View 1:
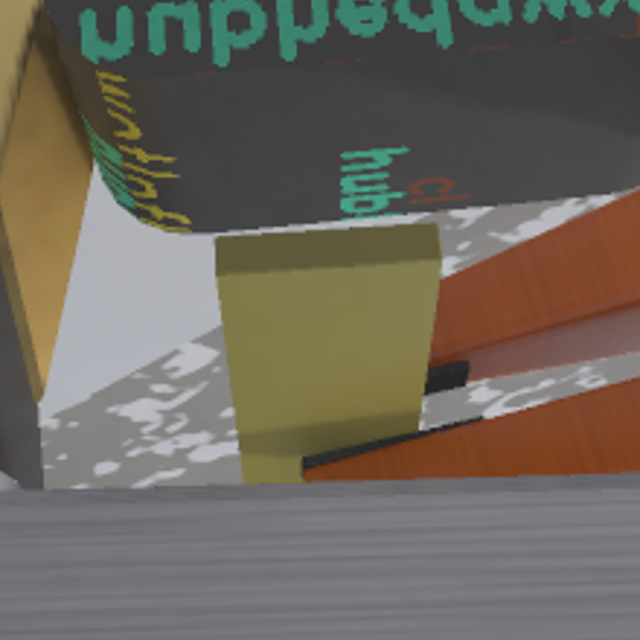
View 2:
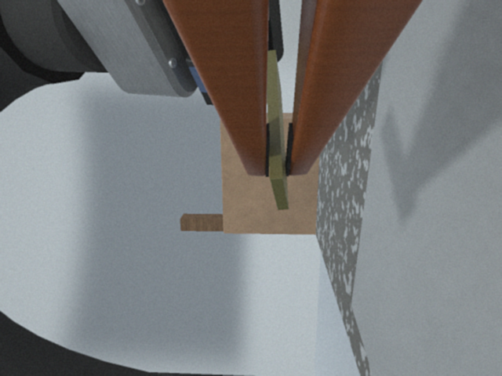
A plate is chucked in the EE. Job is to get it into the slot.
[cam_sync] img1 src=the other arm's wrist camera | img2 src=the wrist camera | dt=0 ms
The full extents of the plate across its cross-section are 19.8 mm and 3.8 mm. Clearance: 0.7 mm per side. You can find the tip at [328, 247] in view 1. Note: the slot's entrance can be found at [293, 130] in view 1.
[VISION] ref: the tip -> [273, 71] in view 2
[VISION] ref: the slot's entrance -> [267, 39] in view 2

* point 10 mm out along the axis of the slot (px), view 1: [296, 183]
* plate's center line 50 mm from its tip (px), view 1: [327, 442]
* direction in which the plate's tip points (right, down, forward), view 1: [0.05, -0.51, -0.86]
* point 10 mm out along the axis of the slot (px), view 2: [269, 53]
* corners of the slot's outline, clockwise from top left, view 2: [258, 18], [270, 16], [275, 58], [264, 60]
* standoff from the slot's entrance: 0.0252 m
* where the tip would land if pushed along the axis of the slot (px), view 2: [266, 34]
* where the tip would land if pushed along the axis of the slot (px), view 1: [326, 125]
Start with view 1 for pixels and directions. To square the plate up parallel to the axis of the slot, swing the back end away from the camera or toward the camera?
away
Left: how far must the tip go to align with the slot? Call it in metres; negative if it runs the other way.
+0.0024
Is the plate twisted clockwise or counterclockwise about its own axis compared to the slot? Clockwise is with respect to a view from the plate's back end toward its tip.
counterclockwise
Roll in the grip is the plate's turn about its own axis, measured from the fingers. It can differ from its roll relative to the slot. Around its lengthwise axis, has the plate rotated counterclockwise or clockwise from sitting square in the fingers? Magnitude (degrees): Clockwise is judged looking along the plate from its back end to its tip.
counterclockwise, 9°
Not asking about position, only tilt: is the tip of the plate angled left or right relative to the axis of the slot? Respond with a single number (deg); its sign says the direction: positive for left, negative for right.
-1
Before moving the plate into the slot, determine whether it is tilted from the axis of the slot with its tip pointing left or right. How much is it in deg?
right, 1°
